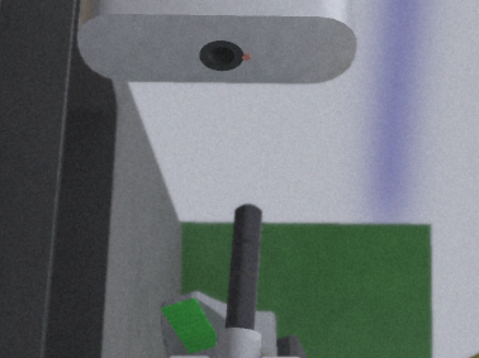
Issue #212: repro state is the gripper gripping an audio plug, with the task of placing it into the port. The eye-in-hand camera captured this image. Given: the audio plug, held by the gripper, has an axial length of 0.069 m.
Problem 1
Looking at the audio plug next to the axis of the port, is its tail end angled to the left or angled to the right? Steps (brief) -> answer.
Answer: Leading end at (248, 208)
30 mm back along its center line: (239, 334)
If it were straight, that would be at (248, 333)
The difference has a component of 9.5 px to the left
At about 4.67 px/mm, that's 9.5 / 4.67 = 2.0 mm
Its tail end leans asin(2.0 / 30) = 4° that way, so its leading end points to the right
So: left

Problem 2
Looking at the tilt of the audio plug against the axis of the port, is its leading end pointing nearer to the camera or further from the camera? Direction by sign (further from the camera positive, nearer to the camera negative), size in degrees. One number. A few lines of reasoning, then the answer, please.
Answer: If it were straight, the audio plug would be seen about 62° from end-on
It's seen about 63° from end-on
Its tail end leans 63 - 62 = 1° further from the camera, so its leading end points nearer to the camera
So: -1
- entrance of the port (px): (221, 56)
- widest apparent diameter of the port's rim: 27 px
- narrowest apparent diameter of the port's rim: 18 px
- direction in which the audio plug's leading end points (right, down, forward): [0.07, -0.96, 0.29]
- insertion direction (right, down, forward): [0.00, -0.95, 0.31]
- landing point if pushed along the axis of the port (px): (248, 55)
